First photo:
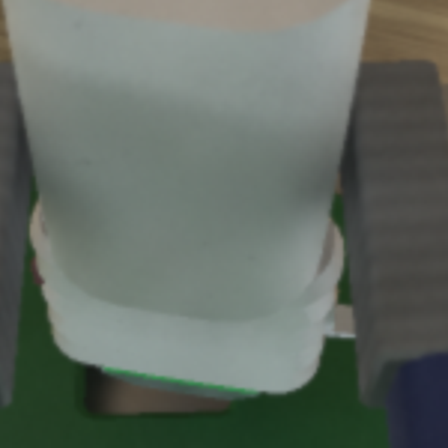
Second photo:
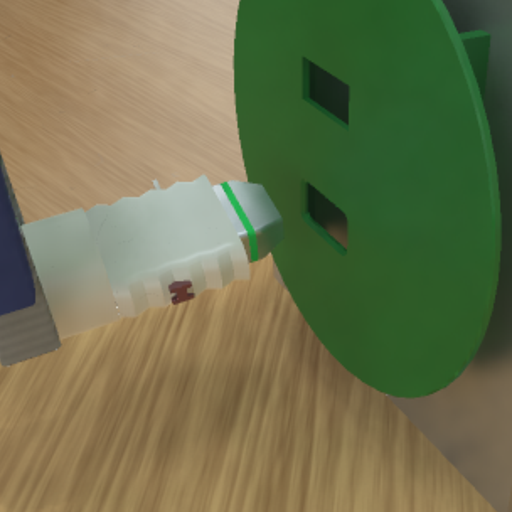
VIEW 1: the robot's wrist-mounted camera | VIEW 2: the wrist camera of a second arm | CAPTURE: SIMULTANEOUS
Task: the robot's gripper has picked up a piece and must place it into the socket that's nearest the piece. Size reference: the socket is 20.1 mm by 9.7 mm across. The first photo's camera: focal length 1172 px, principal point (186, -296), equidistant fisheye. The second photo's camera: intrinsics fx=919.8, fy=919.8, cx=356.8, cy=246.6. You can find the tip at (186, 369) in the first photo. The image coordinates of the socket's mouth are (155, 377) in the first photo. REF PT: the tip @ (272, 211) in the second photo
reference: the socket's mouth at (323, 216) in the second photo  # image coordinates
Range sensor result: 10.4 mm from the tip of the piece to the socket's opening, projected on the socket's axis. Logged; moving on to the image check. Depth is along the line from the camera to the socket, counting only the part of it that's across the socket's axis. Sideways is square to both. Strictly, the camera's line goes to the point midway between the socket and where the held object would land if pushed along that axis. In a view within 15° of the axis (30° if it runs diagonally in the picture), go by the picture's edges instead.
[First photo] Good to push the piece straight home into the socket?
Not yet. Tilt the piece's back end 10° left and 3° toward the camera, pivoting on its tip. Turn it 10° counterclockwise, as seen from its back end. Move the piece 4.0 mm left and 4.0 mm away from the camera. Then push it straight in.

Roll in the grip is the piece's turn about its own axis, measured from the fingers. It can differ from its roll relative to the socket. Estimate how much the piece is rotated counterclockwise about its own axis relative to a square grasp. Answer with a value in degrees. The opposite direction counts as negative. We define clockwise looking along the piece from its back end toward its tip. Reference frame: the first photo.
-10
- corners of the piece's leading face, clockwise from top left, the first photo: (137, 338), (244, 355), (236, 400), (127, 383)
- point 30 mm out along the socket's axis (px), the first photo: (116, 317)
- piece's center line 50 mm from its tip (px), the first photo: (186, 174)
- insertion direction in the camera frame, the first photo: [0.12, 0.72, 0.68]
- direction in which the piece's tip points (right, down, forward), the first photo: [0.00, 0.81, 0.59]
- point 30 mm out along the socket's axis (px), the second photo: (203, 249)
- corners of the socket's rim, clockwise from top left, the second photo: (302, 180), (345, 217), (344, 254), (302, 216)
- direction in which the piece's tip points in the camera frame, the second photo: [0.91, -0.30, 0.30]
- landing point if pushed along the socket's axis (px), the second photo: (311, 201)
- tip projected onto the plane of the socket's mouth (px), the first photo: (195, 387)

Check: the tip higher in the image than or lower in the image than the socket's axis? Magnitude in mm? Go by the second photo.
higher, 4.2 mm

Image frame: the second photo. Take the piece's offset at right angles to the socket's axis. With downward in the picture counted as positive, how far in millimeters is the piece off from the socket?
-4.2 mm
